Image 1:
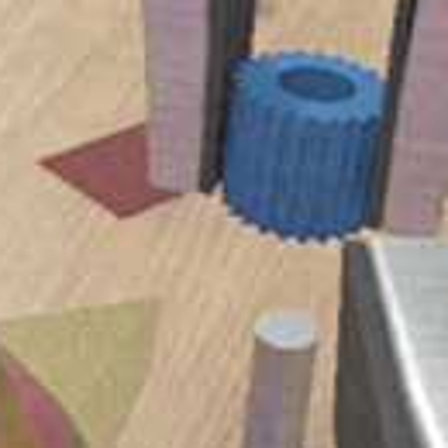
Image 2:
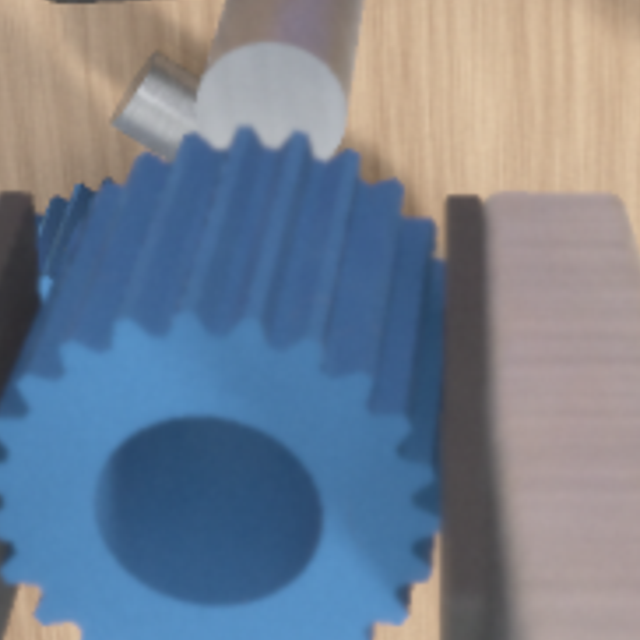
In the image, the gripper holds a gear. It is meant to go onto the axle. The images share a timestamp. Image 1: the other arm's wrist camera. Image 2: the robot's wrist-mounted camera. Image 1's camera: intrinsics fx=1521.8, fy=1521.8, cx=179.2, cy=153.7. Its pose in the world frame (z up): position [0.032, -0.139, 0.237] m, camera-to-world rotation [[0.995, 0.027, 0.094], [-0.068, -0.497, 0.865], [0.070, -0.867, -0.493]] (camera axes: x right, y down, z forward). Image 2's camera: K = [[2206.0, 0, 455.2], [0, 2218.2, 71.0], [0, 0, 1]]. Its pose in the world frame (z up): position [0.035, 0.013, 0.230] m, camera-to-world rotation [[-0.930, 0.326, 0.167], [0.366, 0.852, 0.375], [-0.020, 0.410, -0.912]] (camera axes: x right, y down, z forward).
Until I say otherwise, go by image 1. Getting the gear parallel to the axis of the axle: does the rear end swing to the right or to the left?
Left
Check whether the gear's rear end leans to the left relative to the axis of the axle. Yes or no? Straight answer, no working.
No
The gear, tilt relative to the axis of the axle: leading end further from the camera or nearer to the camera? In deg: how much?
1° nearer
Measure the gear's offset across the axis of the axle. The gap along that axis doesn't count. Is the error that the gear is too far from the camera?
Yes
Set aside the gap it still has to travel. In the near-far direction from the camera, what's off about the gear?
It's too far from the camera.
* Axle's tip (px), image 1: (287, 328)
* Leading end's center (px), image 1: (296, 202)
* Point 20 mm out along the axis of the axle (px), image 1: (299, 230)
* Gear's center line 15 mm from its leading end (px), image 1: (310, 123)
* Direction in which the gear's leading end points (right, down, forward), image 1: [-0.11, 0.87, 0.49]
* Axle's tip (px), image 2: (271, 112)
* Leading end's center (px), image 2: (262, 305)
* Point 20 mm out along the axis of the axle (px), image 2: (242, 242)
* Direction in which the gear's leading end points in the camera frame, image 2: [0.06, -0.43, 0.90]
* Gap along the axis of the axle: 23.8 mm
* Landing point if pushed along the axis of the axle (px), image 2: (293, 142)
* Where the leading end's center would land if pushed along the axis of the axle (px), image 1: (281, 318)
